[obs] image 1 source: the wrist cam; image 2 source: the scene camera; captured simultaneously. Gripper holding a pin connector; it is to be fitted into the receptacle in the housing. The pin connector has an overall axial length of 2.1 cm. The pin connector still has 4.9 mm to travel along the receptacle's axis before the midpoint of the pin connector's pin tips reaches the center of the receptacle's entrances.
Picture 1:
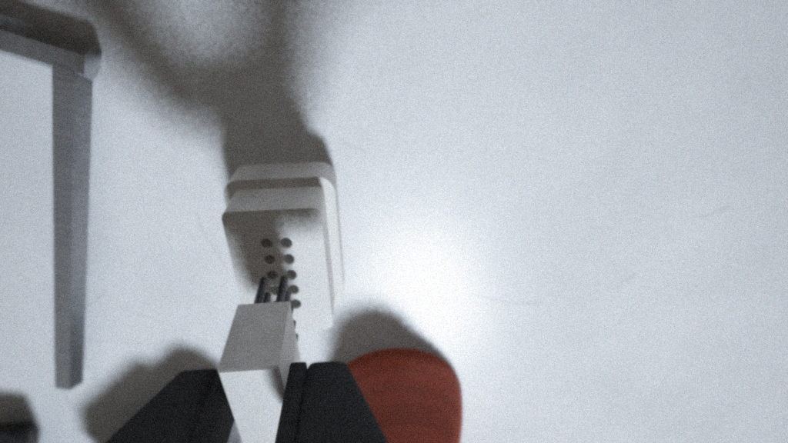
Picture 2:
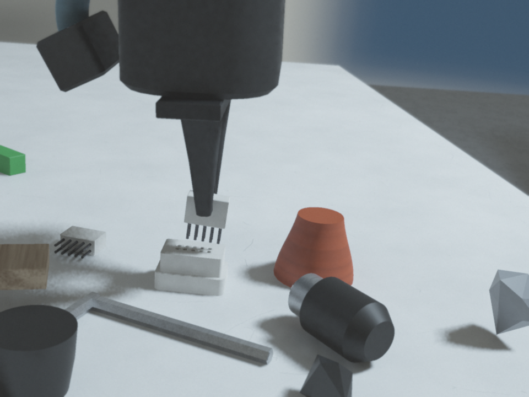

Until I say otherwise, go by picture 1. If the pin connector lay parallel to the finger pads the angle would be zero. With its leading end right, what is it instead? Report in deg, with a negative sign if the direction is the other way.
-1

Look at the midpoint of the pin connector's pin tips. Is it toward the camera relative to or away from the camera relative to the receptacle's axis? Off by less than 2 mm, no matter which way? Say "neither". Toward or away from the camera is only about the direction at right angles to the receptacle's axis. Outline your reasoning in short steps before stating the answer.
Picture 1: leading end at [280, 309], receptacle at [281, 275]
Picture 2: leading end at [203, 239], receptacle at [193, 248]
Let g be the gap along the axis, d the offset away from picture 1's camera, and s the offset to the right in picture 1
s ≈ 1.2 mm
In picture 1 it looks 6.0 mm out along the axis: 0.59 g + 0.8 d - 0.01 s = 6.0
In picture 2 it looks 4.3 mm out along the axis: 0.92 g - 0.17 d + 0.36 s = 4.3
Solving: g = 4.9 mm, d = 3.9 mm
So: away

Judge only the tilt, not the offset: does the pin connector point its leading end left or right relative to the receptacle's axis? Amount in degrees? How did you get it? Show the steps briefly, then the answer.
Leading end at [280, 309]
20 mm back along its center line: [261, 405]
If it were straight, that would be at [259, 399]
The difference has a component of 3.7 px right
At about 7.09 px/mm, that's 3.7 / 7.09 = 0.5 mm
Its rear end leans asin(0.5 / 20) = 1° that way, so its leading end points left
So: 1° left

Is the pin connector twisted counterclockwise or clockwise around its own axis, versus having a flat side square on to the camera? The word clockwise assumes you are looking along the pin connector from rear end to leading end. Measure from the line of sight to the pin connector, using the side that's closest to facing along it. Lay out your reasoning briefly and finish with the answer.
Across its leading end, its midline runs from [266, 309] to [293, 308]
Square to the camera, that would run from [266, 307] to [293, 310]
So it's rolled about 16° counterclockwise
So: counterclockwise

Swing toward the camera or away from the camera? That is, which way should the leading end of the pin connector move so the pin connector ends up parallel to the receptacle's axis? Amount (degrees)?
3° away

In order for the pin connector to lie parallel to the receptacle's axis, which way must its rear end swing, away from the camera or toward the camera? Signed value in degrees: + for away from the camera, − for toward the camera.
-3

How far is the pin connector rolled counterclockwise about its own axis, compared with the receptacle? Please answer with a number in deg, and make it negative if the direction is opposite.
0
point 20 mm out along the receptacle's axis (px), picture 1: [261, 353]
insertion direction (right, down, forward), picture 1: [-0.07, -0.48, 0.88]
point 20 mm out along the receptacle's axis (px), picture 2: [196, 207]
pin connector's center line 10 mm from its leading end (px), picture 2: [205, 219]
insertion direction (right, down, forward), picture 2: [-0.09, 0.94, 0.33]
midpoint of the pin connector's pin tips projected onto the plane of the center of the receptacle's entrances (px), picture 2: [202, 249]
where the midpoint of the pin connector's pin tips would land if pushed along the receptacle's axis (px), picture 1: [284, 292]
